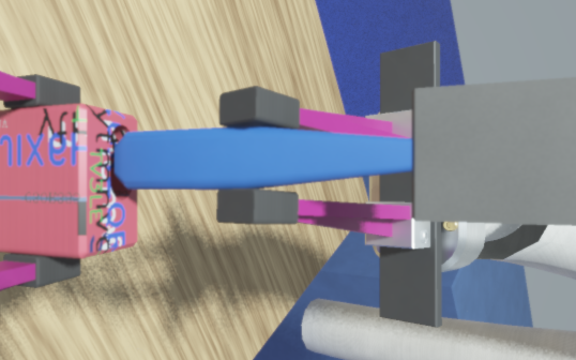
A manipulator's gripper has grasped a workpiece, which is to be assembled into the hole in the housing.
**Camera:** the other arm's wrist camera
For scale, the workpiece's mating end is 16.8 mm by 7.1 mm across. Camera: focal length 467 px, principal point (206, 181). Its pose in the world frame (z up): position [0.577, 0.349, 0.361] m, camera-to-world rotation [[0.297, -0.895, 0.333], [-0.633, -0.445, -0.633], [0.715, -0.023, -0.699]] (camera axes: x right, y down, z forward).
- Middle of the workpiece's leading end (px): (118, 160)
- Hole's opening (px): (122, 162)
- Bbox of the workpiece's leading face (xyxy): [114, 143, 122, 177]
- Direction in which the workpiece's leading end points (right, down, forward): [-0.92, 0.00, 0.39]
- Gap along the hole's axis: 0.2 mm
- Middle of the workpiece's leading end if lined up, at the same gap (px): (122, 162)
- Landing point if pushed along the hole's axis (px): (118, 160)
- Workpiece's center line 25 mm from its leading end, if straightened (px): (195, 159)

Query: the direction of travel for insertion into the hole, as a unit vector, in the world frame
[-0.14, 0.34, -0.93]

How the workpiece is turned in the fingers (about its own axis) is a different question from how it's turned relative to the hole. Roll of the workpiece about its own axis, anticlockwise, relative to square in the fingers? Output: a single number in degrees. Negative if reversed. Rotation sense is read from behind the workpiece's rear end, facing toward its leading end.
+4

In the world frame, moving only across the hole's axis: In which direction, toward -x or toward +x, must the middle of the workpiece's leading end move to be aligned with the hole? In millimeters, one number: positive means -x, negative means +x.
-0.6

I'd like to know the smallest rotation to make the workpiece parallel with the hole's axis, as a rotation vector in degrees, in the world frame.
[0, 0, 0]

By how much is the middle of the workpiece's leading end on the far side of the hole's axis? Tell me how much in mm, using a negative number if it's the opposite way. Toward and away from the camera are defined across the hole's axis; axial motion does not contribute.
-2.2

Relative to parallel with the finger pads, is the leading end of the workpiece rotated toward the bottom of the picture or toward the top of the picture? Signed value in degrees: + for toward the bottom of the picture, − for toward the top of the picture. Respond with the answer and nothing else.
0

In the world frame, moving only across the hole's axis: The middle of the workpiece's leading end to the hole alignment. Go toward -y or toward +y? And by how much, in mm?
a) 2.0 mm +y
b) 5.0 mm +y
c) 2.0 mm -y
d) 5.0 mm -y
c
